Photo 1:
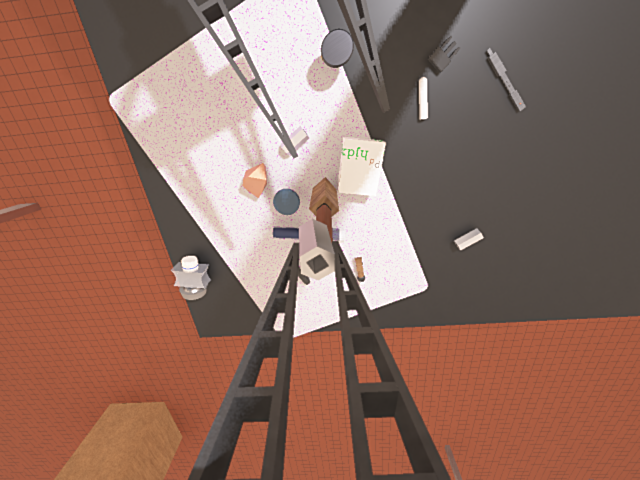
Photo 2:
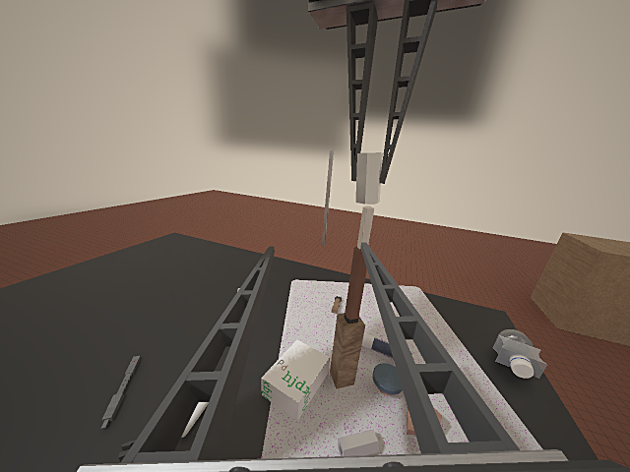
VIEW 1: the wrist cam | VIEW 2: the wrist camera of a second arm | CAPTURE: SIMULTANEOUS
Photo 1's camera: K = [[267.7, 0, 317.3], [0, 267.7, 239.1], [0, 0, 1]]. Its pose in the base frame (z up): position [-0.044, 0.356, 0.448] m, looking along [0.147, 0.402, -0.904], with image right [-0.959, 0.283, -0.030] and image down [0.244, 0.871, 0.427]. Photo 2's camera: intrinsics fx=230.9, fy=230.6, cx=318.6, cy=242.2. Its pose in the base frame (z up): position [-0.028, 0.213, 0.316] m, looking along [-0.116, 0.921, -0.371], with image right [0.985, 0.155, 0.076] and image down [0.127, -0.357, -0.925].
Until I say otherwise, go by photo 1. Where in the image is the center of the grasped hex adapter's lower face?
(313, 233)
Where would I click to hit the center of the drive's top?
(322, 271)
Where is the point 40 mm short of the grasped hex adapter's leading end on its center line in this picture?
(317, 262)
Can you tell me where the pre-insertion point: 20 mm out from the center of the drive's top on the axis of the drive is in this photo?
(322, 285)
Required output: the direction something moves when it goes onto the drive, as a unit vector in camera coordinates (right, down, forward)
[0.03, -0.43, 0.90]
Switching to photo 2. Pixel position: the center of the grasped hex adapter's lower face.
(367, 202)
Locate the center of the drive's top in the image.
(368, 206)
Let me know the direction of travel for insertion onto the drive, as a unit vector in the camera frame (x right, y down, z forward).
[-0.08, 0.93, 0.37]
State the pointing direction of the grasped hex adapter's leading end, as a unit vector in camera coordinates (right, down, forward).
[0.01, 0.95, 0.31]
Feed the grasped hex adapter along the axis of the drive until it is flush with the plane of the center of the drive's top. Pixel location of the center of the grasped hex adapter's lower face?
(365, 215)
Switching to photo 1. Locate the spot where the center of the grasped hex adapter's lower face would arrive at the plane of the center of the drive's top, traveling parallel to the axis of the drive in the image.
(313, 226)
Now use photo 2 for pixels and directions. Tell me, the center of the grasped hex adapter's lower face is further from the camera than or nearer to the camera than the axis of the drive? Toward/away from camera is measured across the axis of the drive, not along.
Nearer
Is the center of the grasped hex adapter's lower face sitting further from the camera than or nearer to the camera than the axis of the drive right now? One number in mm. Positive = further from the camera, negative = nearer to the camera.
-39.9
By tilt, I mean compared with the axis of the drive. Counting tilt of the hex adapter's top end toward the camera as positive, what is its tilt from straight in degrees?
-2°
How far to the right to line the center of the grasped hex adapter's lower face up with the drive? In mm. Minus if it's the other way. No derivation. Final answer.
1.7
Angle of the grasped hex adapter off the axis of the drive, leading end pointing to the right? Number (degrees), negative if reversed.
6
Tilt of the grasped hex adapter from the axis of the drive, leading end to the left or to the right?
Right
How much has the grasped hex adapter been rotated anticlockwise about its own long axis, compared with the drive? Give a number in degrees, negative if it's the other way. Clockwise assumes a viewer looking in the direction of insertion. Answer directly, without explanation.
-10
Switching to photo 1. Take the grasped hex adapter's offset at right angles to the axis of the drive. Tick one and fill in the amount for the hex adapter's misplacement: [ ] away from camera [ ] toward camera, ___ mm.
Toward camera, 38.9 mm
